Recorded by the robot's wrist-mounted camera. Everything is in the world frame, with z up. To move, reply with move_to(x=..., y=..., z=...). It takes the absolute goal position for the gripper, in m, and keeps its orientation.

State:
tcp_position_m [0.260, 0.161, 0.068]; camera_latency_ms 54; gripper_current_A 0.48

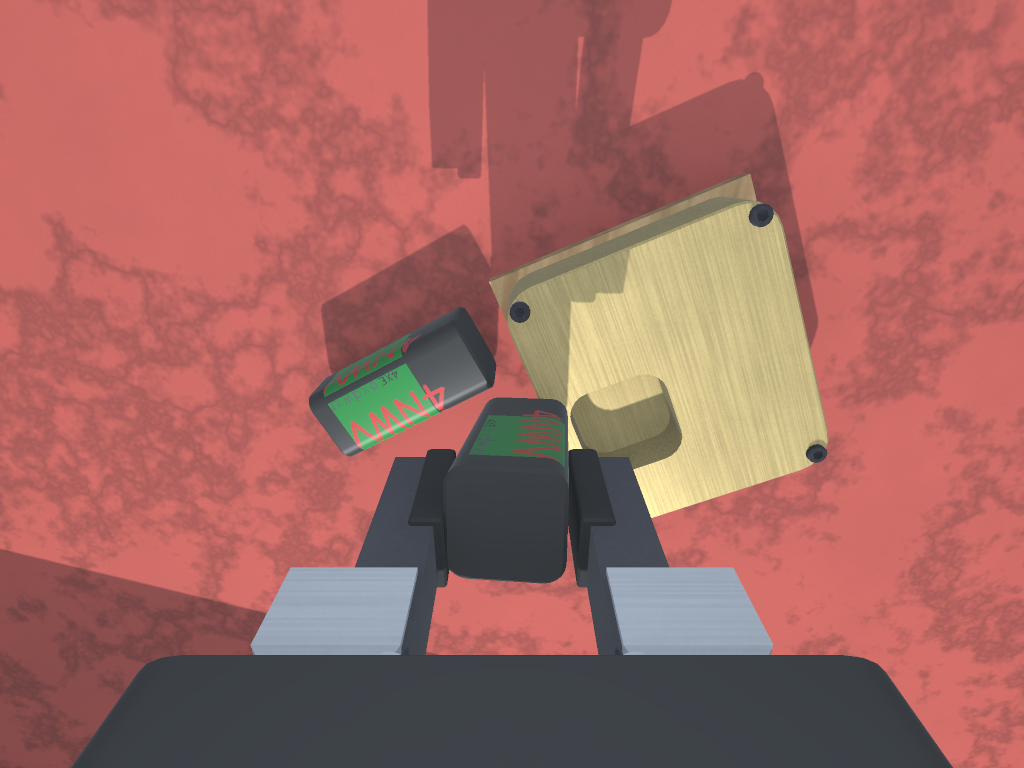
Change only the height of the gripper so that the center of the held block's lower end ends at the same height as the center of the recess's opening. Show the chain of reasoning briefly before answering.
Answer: Now at [0.260, 0.161, 0.068]
Move by [0.000, 0.000, -0.010]
x: 0.260 + 0.000 = 0.260
y: 0.161 + 0.000 = 0.161
z: 0.068 - 0.010 = 0.058
Answer: move_to(x=0.260, y=0.161, z=0.058)
